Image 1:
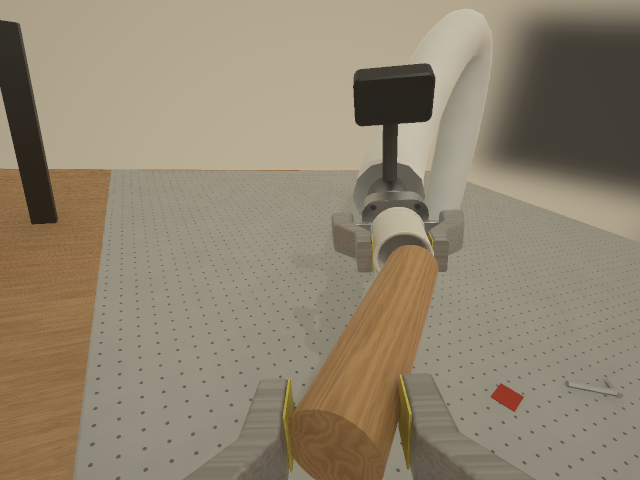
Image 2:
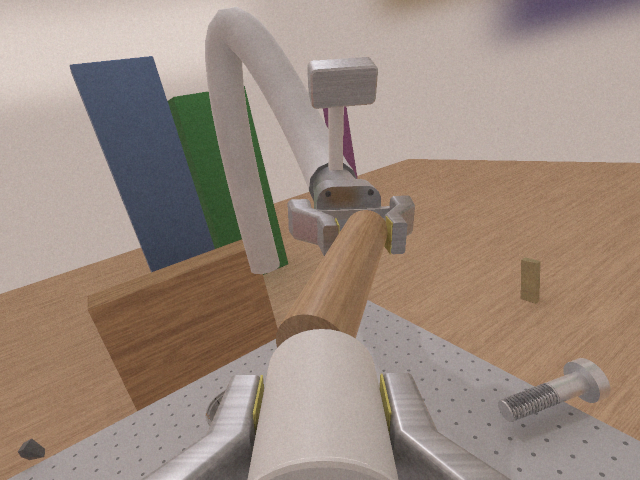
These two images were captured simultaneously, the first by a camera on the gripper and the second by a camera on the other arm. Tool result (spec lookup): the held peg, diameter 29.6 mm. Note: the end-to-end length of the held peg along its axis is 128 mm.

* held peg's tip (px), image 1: (412, 268)
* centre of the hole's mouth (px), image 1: (403, 259)
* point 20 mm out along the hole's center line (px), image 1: (406, 273)
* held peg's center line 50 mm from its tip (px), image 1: (393, 311)
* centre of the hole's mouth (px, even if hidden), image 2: (321, 372)
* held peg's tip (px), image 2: (311, 347)
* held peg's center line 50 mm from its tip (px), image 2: (341, 284)
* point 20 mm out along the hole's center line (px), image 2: (321, 337)
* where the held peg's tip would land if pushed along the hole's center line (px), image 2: (311, 372)
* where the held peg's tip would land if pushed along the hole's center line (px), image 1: (409, 259)

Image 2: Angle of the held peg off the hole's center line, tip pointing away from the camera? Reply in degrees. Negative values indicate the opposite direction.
+1.4

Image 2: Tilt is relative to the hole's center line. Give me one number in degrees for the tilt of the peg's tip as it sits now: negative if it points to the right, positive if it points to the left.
+16.2°

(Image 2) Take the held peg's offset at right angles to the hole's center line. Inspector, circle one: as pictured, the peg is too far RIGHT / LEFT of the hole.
Left

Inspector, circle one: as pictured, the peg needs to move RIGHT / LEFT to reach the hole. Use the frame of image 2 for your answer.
Right

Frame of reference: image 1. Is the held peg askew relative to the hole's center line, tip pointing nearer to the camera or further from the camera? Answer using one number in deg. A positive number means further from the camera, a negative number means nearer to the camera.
+5.0

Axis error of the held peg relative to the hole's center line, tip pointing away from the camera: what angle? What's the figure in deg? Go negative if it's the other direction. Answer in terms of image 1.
+5.0
